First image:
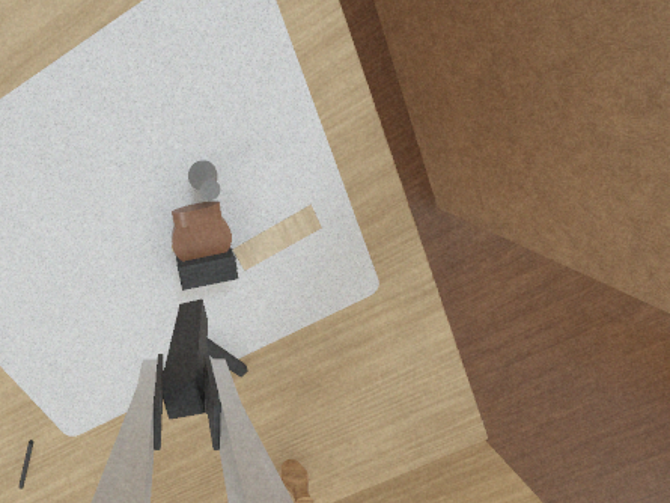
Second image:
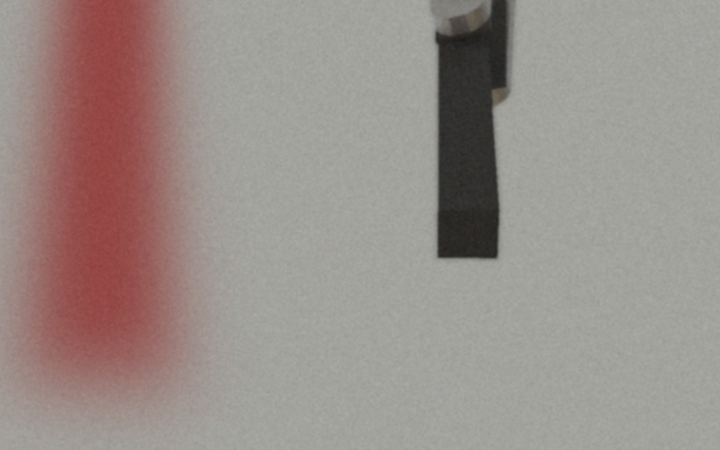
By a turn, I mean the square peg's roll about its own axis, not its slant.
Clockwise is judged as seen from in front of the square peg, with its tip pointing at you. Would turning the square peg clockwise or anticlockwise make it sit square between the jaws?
Anticlockwise
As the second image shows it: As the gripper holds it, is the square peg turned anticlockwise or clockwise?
Clockwise
